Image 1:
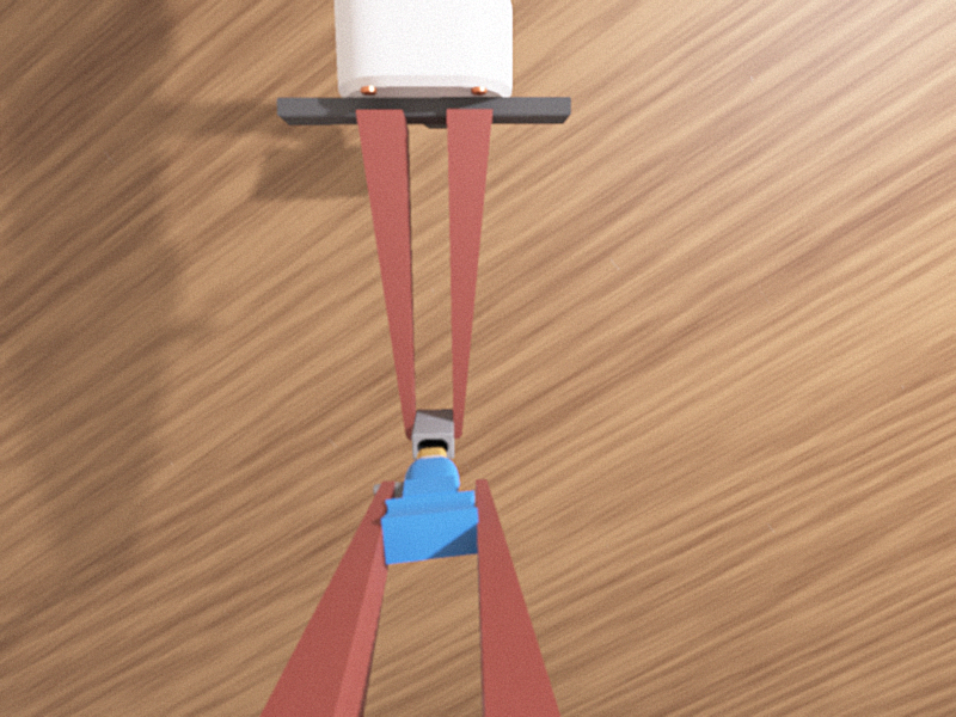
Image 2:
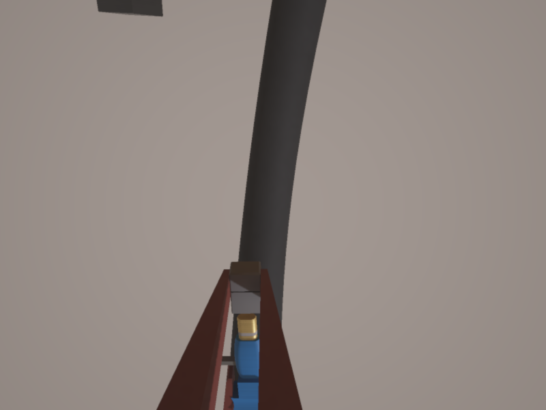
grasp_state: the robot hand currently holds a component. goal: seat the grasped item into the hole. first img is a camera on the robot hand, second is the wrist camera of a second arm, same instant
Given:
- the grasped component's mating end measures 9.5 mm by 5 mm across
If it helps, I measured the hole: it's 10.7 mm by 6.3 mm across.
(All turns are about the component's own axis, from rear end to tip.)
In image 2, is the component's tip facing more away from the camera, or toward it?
Toward
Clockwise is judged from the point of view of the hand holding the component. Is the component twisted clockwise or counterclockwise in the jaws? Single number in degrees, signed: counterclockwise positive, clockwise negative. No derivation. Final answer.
4
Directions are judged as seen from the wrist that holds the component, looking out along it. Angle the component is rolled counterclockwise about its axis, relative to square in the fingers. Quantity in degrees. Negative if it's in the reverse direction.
4
